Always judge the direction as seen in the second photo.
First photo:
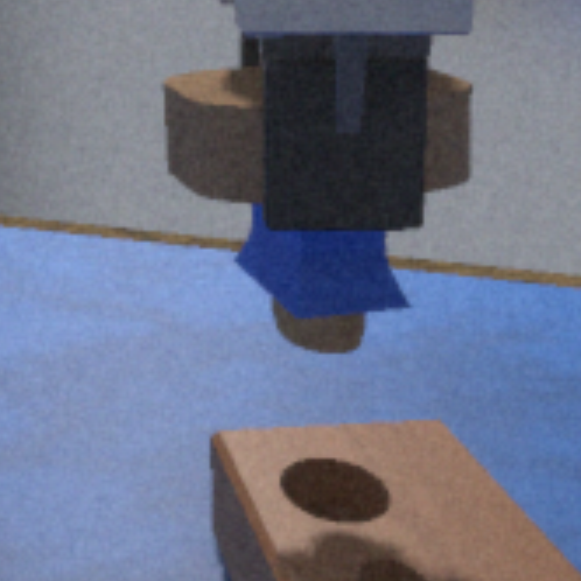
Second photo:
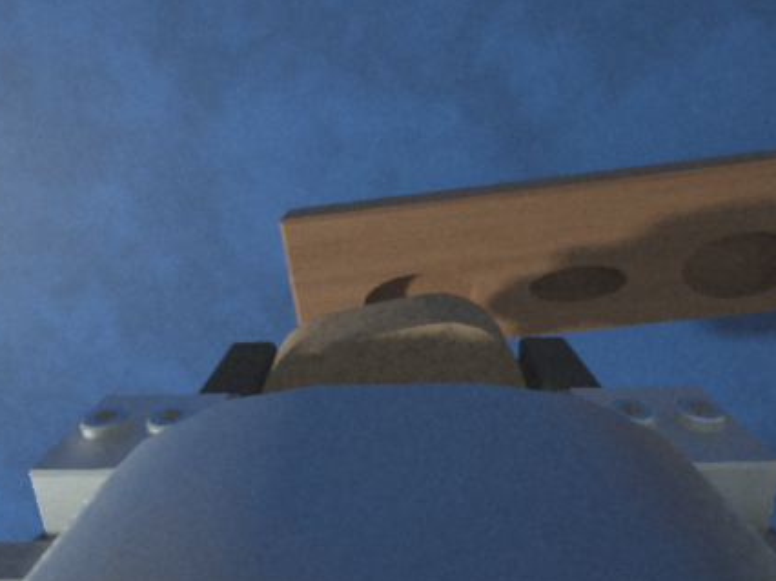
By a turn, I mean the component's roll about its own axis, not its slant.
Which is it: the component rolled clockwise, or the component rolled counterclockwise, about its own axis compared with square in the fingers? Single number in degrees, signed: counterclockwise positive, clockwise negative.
11
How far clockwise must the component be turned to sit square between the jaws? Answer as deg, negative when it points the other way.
11
